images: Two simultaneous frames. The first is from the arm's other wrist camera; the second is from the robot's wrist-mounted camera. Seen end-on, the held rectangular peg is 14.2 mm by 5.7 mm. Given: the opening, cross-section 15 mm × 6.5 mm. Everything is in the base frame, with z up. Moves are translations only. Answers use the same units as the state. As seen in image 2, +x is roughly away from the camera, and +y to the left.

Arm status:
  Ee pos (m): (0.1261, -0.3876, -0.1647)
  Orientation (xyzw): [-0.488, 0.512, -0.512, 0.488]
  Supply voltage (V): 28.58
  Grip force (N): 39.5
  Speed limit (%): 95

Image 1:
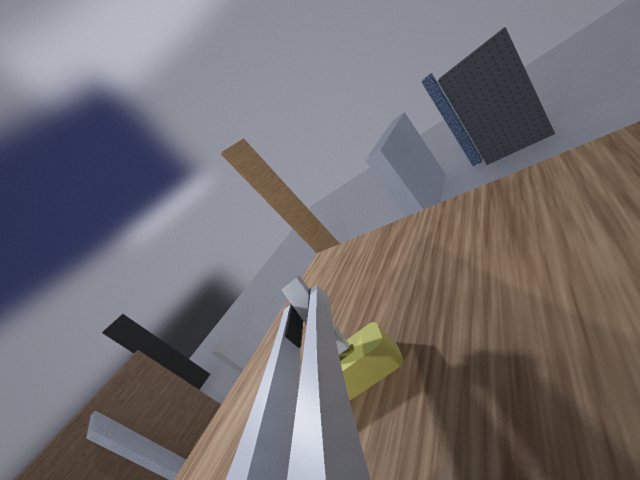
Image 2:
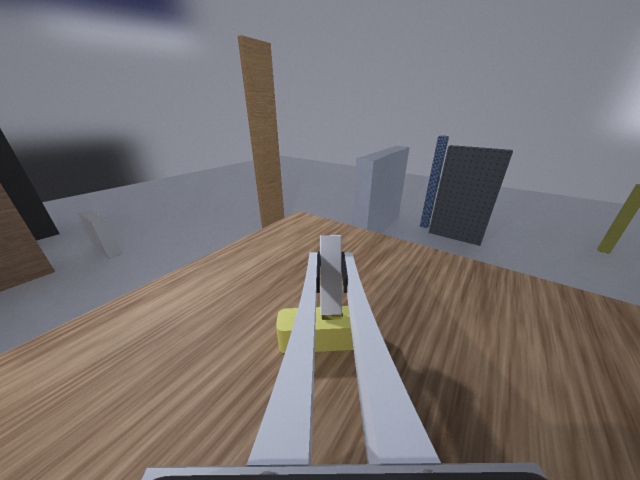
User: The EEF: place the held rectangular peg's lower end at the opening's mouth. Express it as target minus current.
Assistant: (0.0002, -0.0009, -0.0029)
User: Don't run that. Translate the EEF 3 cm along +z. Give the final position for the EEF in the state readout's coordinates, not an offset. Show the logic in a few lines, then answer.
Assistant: Now at (0.1261, -0.3876, -0.1647)
Move by (0.0000, 0.0000, 0.0300)
x: 0.1261 + 0.0000 = 0.1261
y: -0.3876 + 0.0000 = -0.3876
z: -0.1647 + 0.0300 = -0.1347
Answer: (0.1261, -0.3876, -0.1347)
